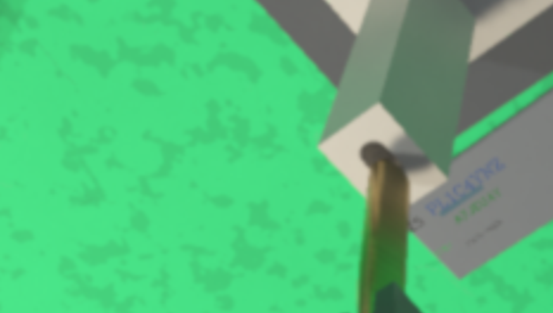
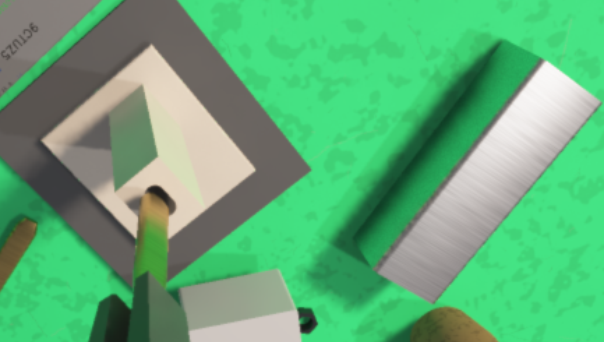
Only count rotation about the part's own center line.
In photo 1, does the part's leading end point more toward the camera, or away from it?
Away
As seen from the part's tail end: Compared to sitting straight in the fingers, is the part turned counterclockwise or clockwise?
Counterclockwise
